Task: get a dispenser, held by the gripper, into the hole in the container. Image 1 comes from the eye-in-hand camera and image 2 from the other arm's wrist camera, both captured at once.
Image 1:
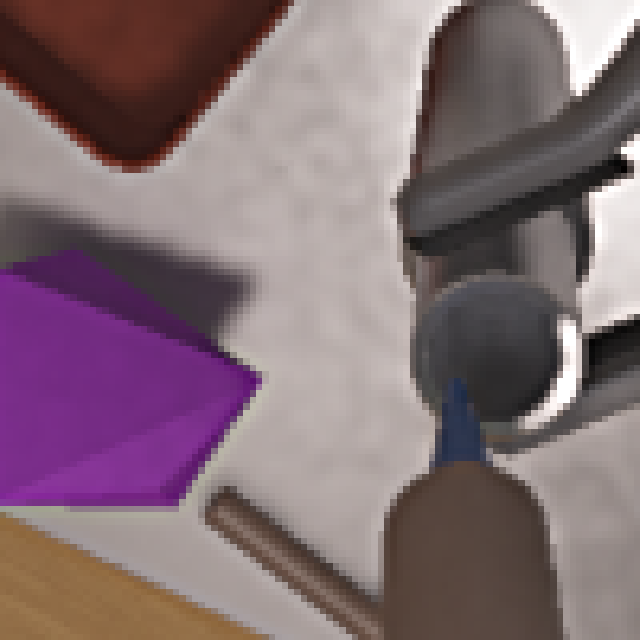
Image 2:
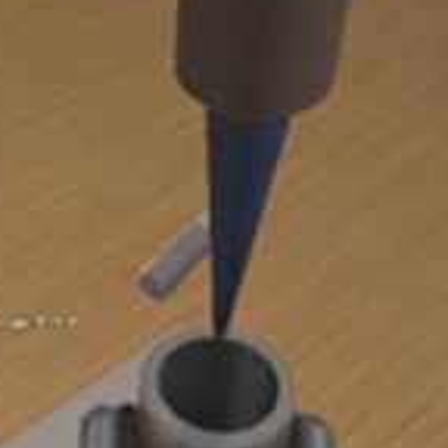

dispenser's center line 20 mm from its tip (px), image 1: (461, 471)
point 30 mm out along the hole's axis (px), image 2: (252, 156)
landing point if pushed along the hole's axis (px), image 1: (456, 371)
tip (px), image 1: (455, 385)
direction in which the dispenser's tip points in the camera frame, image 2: [0.00, 0.70, 0.71]
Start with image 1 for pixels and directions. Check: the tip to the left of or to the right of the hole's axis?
left
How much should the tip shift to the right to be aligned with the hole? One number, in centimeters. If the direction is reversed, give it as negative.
0.4
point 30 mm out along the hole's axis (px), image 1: (495, 487)
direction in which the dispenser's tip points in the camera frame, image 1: [0.04, -0.45, 0.89]
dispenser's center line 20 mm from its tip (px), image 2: (238, 189)
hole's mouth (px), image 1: (496, 359)
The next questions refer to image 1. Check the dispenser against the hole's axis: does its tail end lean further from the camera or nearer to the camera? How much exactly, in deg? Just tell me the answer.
0°
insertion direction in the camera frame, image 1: [0.08, -0.45, 0.89]
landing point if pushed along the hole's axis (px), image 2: (216, 354)
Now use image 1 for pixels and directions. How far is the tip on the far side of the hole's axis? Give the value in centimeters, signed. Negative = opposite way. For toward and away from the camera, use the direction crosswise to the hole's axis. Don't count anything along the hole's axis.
0.1
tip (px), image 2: (220, 331)
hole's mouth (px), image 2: (218, 383)
